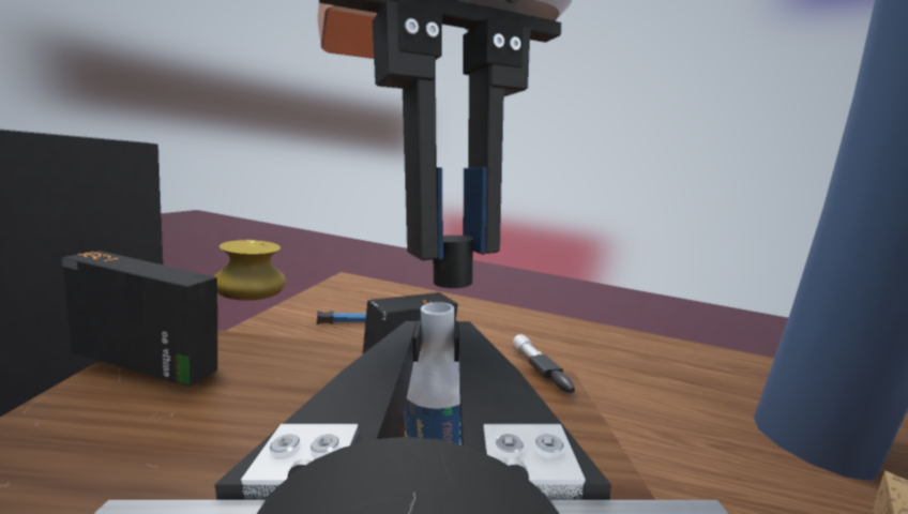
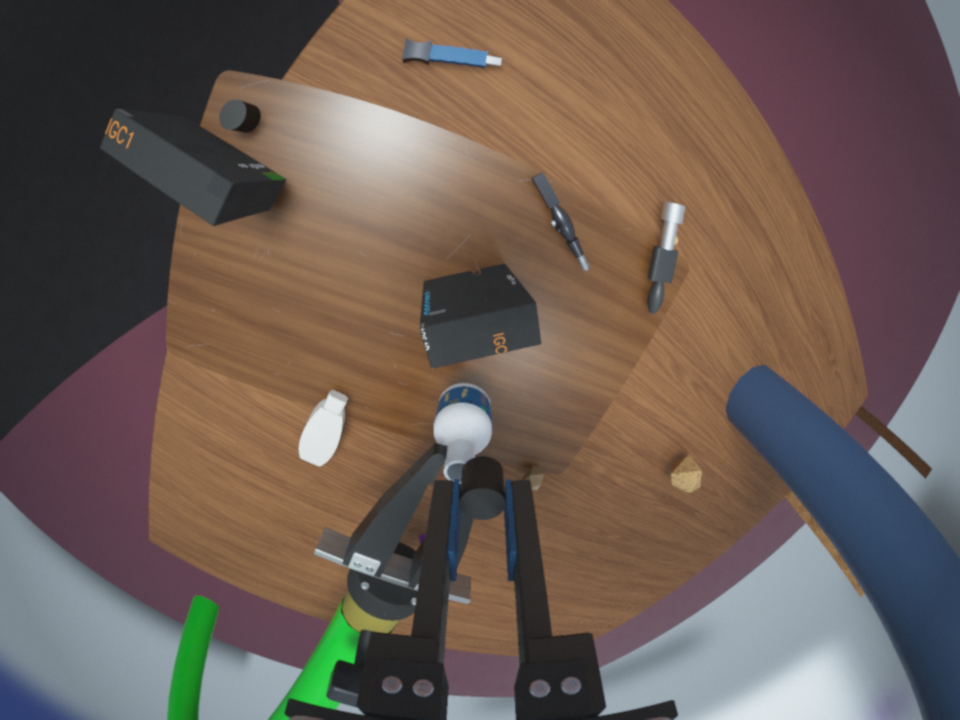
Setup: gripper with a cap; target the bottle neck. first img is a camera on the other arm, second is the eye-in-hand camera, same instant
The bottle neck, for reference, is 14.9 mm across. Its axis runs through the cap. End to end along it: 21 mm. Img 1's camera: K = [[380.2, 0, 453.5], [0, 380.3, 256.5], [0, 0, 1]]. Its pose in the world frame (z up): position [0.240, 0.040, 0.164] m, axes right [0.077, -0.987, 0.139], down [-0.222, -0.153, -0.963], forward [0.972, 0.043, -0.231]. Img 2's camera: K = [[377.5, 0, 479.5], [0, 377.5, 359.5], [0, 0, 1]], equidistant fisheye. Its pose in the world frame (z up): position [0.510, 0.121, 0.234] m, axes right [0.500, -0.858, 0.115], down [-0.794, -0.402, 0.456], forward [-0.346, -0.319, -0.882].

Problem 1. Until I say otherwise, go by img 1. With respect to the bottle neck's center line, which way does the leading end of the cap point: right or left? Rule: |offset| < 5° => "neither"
neither
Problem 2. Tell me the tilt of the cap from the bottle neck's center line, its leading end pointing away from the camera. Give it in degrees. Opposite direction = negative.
0
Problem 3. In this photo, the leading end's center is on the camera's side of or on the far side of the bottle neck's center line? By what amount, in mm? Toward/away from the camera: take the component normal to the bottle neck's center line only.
Far side, 12 mm
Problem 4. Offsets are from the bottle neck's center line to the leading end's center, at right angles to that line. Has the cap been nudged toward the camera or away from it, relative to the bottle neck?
Away from it
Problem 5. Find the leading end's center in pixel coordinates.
[453, 282]
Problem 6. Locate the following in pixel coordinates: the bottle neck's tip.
[437, 307]
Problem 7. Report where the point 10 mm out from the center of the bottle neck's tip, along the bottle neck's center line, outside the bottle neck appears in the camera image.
[437, 286]
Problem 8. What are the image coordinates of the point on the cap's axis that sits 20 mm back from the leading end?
[452, 241]
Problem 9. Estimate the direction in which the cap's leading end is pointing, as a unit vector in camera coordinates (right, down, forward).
[0.00, 0.97, 0.22]
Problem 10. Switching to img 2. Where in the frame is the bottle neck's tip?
[459, 472]
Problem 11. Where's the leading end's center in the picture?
[482, 471]
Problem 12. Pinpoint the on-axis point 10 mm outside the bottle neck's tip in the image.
[457, 486]
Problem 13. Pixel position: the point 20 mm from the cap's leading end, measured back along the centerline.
[482, 502]
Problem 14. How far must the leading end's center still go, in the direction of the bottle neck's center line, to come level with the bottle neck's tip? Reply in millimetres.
8 mm
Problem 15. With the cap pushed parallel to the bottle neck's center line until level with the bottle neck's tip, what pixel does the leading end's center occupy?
[482, 460]
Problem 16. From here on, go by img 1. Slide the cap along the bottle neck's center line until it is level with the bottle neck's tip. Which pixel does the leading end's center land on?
[453, 299]
